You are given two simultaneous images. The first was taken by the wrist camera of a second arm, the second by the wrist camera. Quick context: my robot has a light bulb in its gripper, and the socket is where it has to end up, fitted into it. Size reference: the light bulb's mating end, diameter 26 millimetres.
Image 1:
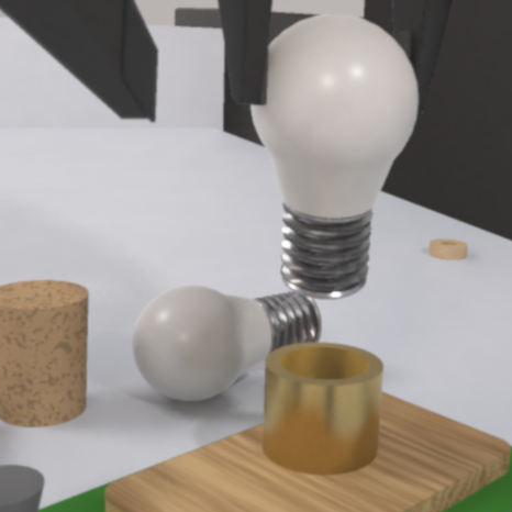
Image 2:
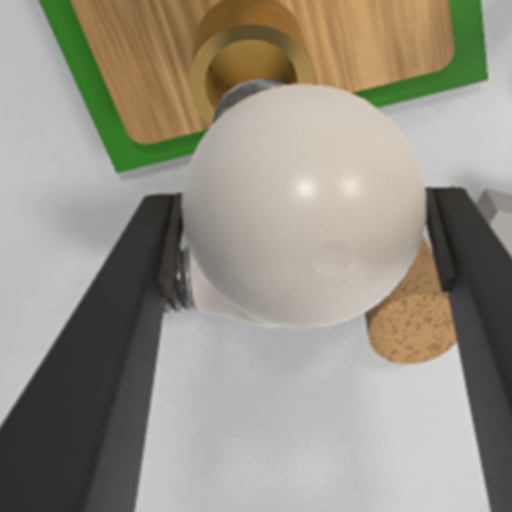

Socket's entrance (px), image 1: (324, 362)
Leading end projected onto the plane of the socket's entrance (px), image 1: (319, 363)
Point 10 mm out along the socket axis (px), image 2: (252, 99)
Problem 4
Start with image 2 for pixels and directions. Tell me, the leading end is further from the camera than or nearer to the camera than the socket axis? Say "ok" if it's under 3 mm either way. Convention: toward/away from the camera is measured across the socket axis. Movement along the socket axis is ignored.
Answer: ok
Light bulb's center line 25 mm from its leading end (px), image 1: (328, 201)
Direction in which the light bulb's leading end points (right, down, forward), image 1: [-0.06, 0.88, 0.48]
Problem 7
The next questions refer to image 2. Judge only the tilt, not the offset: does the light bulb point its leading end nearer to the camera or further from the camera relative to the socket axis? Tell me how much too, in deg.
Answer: 11° further
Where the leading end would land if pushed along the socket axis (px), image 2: (257, 84)
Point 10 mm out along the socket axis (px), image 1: (326, 331)
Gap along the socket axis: 26.4 mm
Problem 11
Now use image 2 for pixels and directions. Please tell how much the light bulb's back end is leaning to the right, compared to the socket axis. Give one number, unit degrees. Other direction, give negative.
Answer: 7
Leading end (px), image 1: (323, 279)
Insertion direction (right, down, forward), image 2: [-0.05, -0.54, 0.84]
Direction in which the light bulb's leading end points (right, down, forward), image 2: [-0.16, -0.36, 0.92]
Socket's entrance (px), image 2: (251, 84)
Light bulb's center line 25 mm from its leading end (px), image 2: (276, 156)
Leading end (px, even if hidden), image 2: (260, 126)
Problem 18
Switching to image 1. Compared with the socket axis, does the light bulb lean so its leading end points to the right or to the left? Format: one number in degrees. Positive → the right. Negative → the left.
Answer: 0
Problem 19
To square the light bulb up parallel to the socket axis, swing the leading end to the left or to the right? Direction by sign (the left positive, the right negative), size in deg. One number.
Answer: 0
